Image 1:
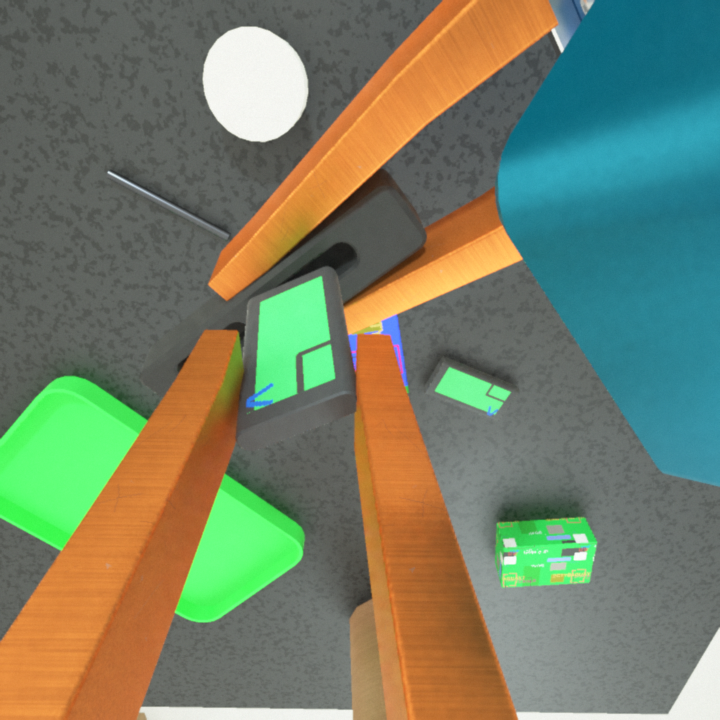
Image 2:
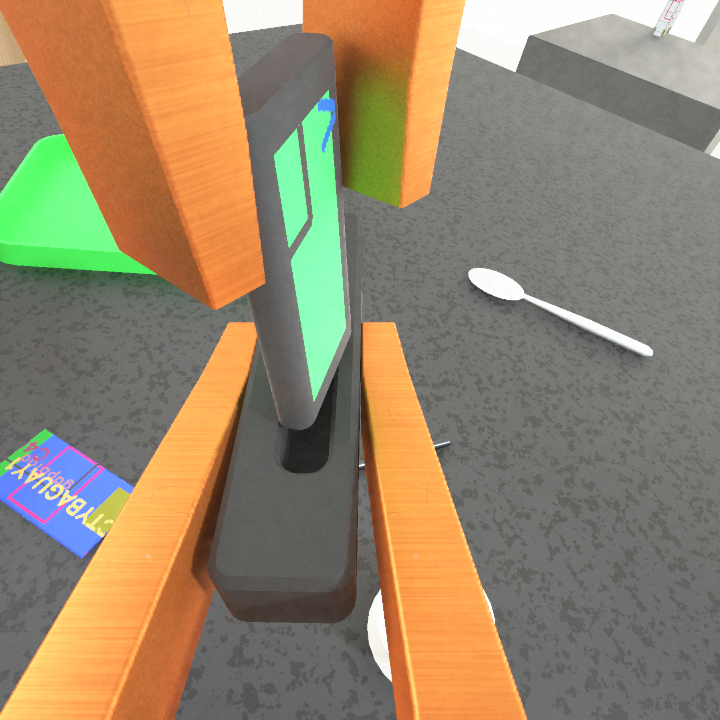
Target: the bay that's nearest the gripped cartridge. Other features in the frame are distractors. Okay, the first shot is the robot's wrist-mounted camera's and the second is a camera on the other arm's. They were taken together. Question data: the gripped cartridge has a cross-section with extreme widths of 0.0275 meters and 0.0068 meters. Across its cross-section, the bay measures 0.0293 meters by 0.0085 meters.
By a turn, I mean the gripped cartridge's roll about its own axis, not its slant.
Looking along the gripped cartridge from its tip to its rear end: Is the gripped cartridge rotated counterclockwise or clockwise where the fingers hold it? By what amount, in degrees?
24° clockwise
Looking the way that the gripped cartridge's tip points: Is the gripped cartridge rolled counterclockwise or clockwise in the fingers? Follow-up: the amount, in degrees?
24° counterclockwise
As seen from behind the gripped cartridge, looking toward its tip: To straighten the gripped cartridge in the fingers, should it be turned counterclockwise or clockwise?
clockwise
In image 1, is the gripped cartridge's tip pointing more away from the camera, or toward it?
away
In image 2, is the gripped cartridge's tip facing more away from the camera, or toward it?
away
